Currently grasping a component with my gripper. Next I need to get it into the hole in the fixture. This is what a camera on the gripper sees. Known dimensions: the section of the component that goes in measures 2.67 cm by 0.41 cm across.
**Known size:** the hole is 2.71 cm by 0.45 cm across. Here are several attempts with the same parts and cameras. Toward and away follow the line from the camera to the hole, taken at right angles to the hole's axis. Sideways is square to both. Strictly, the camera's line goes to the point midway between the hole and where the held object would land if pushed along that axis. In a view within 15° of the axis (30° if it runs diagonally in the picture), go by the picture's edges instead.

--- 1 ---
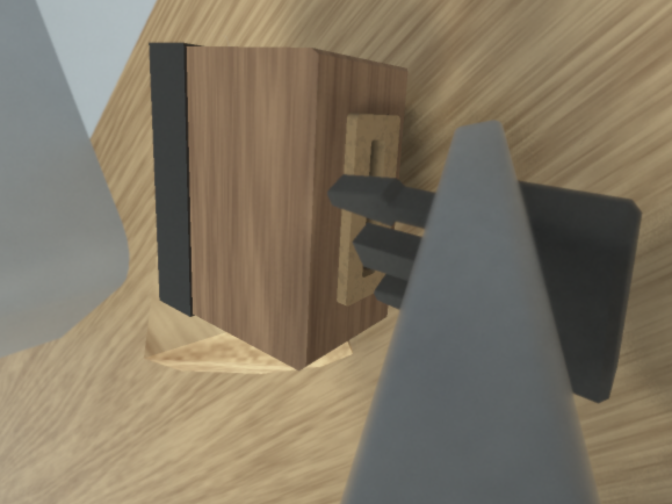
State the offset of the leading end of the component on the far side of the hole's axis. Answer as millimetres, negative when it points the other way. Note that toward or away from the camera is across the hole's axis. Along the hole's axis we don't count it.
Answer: -16

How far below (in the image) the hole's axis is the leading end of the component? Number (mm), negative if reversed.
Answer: 6

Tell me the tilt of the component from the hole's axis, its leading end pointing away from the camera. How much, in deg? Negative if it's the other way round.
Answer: 0

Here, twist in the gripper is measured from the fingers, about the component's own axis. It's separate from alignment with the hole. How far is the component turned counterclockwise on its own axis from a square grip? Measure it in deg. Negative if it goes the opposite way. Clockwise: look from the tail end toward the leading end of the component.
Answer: -7

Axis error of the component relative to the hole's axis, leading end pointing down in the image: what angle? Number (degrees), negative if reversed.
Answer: 0
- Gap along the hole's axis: 11 mm

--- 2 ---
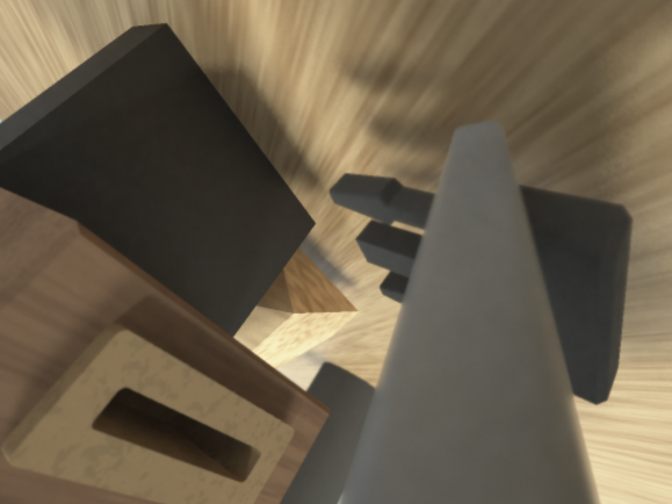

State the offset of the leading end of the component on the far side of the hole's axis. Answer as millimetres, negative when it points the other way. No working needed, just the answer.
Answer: 6

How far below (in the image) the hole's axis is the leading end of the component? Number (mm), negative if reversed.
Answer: -33

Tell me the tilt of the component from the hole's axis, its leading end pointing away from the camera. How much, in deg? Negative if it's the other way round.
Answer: 1

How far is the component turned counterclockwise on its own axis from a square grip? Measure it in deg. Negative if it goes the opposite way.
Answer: -5

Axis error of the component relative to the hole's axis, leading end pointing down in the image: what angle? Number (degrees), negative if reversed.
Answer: -3
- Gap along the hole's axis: 6 mm

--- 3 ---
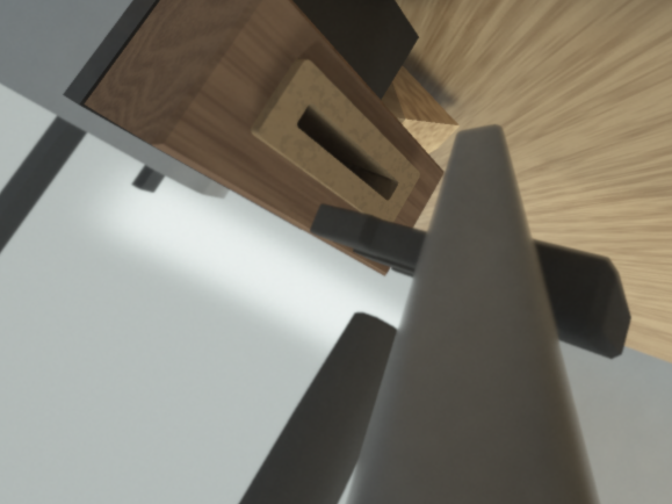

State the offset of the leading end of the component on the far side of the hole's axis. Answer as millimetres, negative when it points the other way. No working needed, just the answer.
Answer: -3

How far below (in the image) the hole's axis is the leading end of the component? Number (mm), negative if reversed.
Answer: 12

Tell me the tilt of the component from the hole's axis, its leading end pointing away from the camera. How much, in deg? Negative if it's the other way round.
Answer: -6

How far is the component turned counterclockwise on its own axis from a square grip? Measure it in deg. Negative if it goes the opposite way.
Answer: 20

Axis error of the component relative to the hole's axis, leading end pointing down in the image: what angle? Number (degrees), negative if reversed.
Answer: 8
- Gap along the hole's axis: 13 mm

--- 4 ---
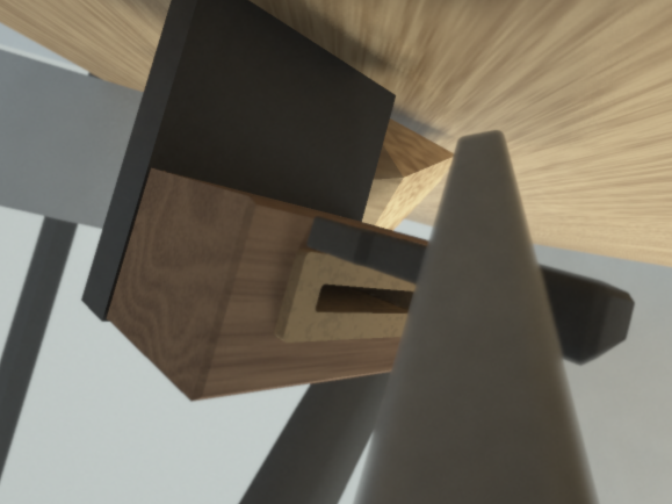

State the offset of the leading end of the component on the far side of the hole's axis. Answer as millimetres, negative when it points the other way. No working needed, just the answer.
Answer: -13

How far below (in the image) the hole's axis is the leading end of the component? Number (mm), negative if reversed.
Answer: -8

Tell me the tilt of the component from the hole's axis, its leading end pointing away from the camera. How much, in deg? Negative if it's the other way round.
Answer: -6

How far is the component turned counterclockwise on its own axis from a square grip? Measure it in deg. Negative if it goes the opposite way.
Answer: 29
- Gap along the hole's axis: 5 mm

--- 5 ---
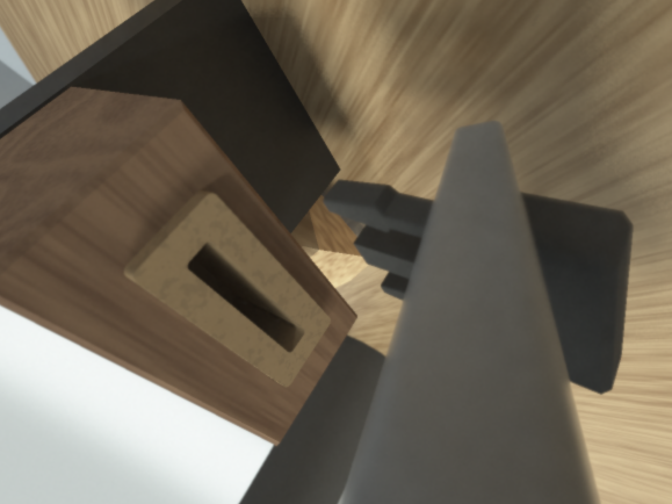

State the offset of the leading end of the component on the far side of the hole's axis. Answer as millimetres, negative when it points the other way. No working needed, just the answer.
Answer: 4

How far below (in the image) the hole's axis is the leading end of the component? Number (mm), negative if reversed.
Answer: -14

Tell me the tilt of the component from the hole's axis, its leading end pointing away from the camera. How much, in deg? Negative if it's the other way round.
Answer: 0

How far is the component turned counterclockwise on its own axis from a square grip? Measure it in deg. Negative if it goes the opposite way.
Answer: 0

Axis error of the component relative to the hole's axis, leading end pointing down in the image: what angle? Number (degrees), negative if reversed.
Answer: 0
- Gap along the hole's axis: 12 mm

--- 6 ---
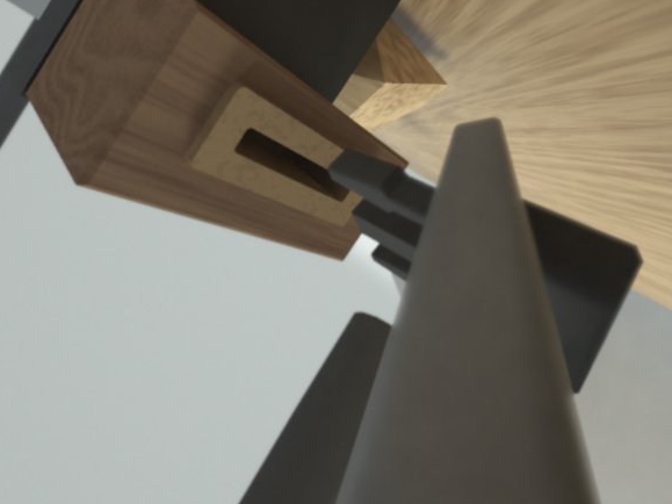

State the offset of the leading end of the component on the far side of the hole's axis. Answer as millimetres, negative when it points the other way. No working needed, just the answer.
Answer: -2

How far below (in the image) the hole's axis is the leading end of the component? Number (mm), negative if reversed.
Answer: -1

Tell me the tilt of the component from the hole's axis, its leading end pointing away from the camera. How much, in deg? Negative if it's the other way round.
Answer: -4

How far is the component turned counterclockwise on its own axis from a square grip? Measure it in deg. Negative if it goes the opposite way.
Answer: 0

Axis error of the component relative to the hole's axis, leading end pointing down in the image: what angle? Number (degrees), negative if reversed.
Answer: 9
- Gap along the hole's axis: 18 mm

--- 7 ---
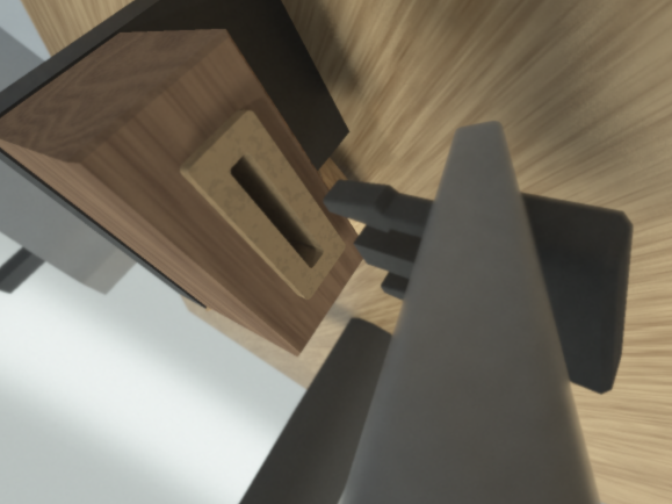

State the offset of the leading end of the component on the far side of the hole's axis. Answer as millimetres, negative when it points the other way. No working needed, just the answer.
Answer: 0

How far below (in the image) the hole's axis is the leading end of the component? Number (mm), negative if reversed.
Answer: 0

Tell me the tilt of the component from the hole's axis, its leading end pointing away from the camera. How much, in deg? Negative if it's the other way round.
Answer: 0

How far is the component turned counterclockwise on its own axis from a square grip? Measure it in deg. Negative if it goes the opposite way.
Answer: 0

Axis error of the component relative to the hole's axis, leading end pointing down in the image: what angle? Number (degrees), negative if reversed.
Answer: 0
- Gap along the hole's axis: 18 mm

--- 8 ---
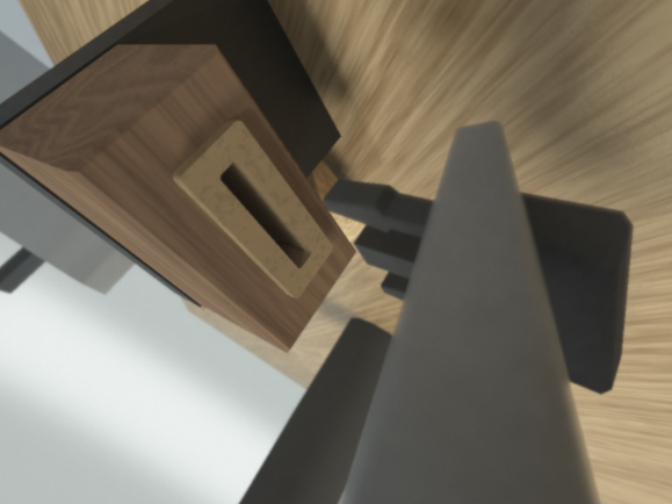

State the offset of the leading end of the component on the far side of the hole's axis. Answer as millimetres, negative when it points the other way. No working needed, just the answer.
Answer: -2

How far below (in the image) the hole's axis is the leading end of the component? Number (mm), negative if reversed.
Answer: -1

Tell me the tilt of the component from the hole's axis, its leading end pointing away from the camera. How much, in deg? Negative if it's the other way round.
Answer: 0

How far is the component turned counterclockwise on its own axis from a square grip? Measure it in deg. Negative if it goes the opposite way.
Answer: 0

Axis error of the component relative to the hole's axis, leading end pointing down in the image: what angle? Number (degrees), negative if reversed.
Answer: 0
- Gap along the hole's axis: 23 mm
